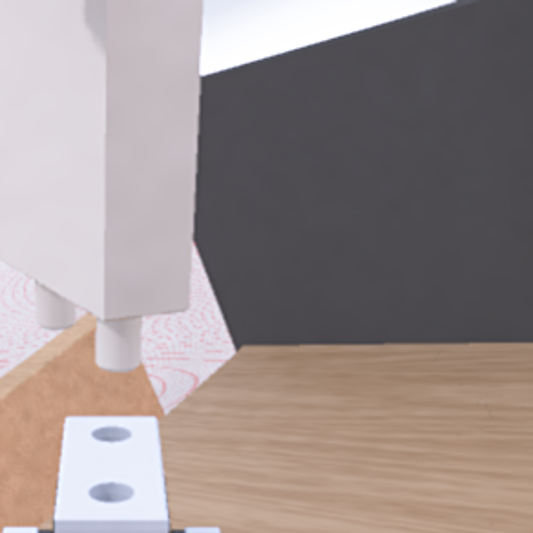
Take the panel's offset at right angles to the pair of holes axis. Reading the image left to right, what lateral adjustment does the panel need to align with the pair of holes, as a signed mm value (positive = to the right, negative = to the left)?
+3.6 mm
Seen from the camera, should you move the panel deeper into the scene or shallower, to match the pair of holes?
Shallower
